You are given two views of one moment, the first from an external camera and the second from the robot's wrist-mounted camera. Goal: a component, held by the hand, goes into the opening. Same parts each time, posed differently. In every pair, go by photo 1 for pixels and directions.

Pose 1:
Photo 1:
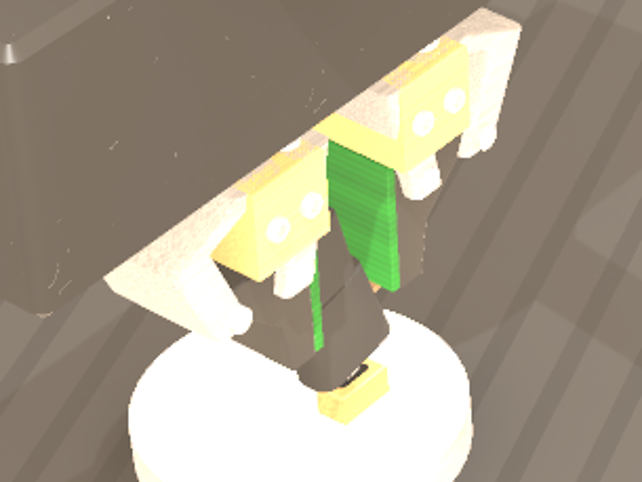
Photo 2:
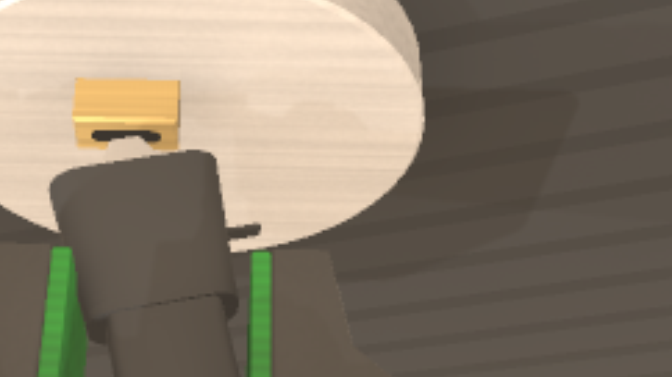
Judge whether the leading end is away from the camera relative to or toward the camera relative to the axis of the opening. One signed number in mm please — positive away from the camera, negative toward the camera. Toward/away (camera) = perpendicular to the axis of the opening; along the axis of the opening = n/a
0
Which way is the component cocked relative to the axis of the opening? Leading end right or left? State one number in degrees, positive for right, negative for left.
9
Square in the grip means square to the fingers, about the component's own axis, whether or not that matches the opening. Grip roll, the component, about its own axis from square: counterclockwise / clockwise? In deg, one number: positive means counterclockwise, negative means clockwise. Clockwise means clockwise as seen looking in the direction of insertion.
-2
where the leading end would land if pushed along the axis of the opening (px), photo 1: (352, 375)

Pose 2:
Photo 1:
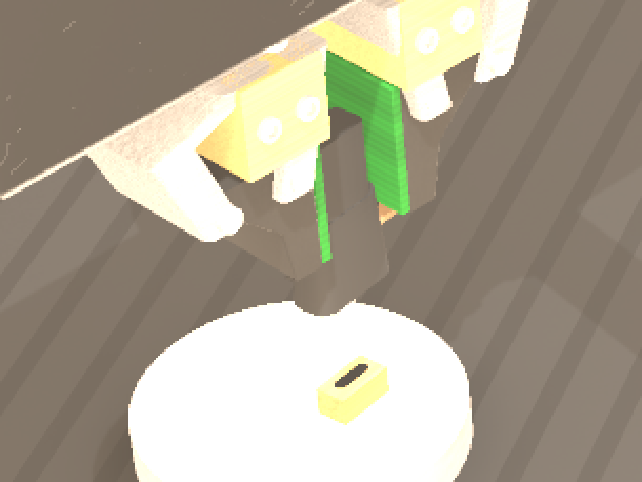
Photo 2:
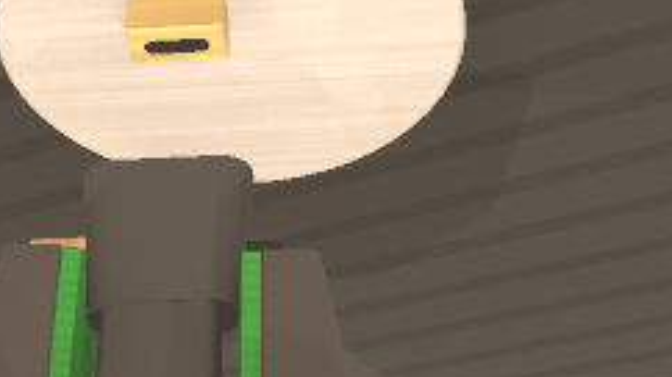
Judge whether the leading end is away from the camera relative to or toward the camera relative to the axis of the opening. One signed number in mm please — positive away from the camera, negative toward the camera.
0
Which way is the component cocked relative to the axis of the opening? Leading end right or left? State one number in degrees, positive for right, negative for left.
0
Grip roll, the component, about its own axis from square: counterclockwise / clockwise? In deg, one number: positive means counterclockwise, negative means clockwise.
7
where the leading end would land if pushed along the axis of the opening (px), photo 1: (351, 376)

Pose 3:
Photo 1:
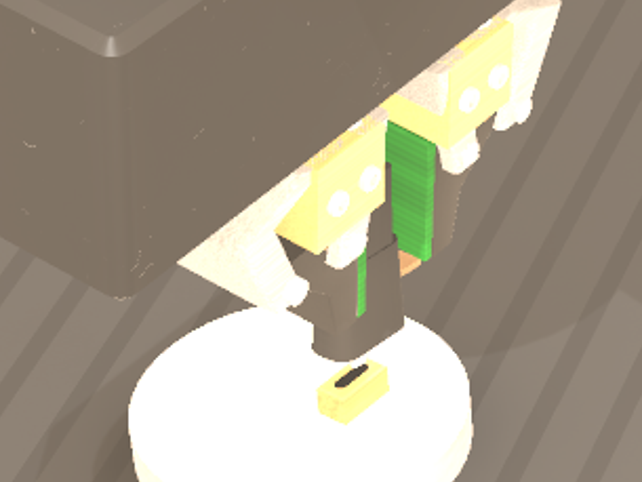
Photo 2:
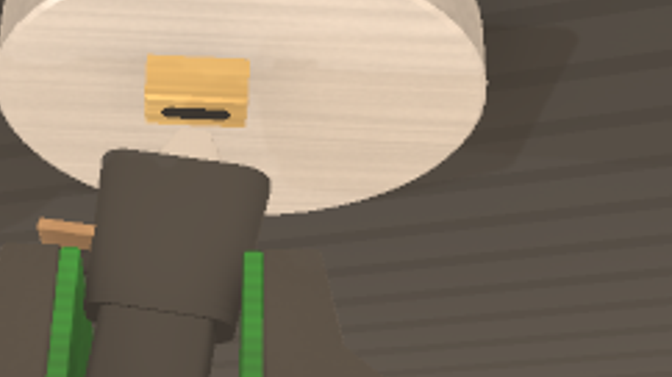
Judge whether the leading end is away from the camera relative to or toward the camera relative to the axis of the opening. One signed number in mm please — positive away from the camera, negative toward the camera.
-1
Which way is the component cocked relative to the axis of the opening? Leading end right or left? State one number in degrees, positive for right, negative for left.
-4
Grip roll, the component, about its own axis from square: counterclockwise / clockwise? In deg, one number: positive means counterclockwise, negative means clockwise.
0
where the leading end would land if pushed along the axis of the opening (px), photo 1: (360, 379)
